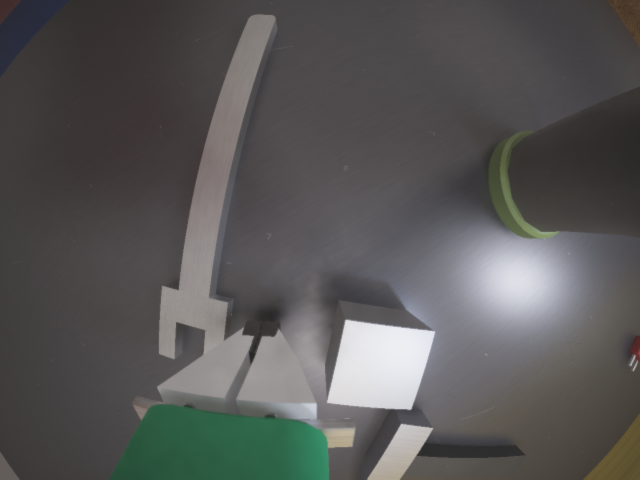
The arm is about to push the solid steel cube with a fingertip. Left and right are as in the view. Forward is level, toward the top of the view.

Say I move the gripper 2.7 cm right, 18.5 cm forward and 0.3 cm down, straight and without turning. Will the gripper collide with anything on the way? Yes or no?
No

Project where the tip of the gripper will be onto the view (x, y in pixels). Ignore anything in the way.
[307, 66]

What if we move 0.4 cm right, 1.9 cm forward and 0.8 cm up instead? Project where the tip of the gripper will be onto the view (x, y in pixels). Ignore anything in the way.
[266, 304]

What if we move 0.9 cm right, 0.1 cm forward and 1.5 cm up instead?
[274, 337]

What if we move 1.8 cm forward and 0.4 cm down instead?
[264, 301]
